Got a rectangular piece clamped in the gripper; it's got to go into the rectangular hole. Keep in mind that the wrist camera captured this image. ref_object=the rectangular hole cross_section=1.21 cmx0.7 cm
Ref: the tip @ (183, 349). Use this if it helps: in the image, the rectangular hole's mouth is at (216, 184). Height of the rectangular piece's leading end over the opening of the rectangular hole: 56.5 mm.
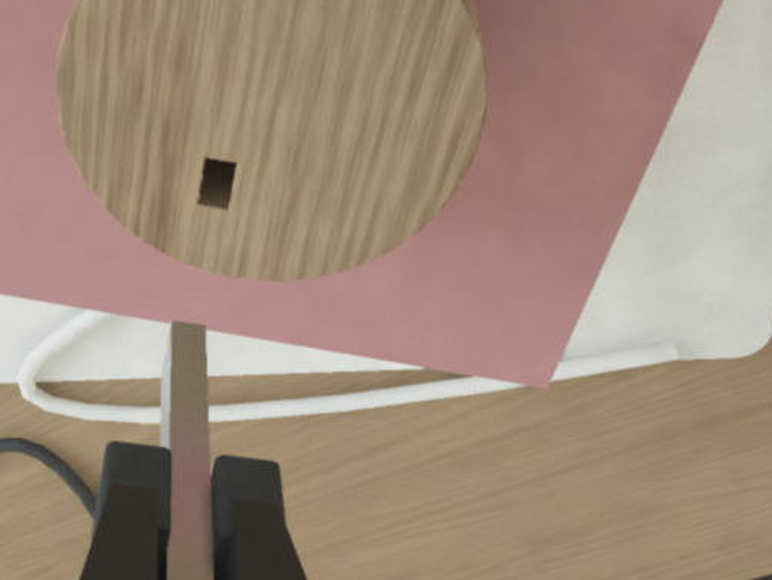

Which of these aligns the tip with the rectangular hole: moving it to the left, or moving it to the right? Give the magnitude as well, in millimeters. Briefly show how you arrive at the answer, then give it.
Tip at (183, 349), rectangular hole at (216, 184)
Gap along the axis ≈ 56.5 mm
Pushed straight in, it lands at (213, 182)
Its miss has a component of 3.4 px to the left
Scale that way ≈ 4.6 px/mm
Offset = 3.4 / 4.6 = 0.7 mm
Answer: Right, 0.7 mm

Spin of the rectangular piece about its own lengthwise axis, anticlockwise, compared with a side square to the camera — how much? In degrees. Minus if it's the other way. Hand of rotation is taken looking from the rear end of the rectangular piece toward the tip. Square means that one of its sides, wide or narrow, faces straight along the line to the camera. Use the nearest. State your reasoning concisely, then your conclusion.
Across its tip, its midline runs from (166, 346) to (200, 351)
Square to the camera, that would run from (166, 349) to (200, 349)
So it's rolled about 9° clockwise
Answer: -9

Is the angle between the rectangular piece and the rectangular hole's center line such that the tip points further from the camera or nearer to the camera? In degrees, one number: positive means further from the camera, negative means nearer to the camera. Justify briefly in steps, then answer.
If it were straight, the rectangular piece would be seen about 41° from end-on
It's seen about 34° from end-on
Its rear end leans 41 - 34 = 7° nearer to the camera, so its tip points further from the camera
Answer: 7

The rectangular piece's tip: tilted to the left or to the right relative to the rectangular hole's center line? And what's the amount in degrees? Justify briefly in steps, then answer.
Tip at (183, 349)
50 mm back along its center line: (183, 543)
If it were straight, that would be at (143, 569)
The difference has a component of 34.4 px to the right
At about 6.95 px/mm, that's 34.4 / 6.95 = 4.9 mm
Its rear end leans asin(4.9 / 50) = 6° that way, so its tip points to the left
Answer: Left, 6°

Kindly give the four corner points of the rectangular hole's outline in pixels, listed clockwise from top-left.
(204, 158), (237, 163), (228, 210), (197, 204)

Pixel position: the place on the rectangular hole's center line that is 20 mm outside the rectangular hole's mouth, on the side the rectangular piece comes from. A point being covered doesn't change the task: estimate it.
(207, 236)

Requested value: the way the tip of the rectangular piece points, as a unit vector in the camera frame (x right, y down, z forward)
[0.00, -0.54, 0.84]

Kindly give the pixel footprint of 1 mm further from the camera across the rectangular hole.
3.9

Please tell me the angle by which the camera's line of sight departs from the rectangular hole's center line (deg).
32°
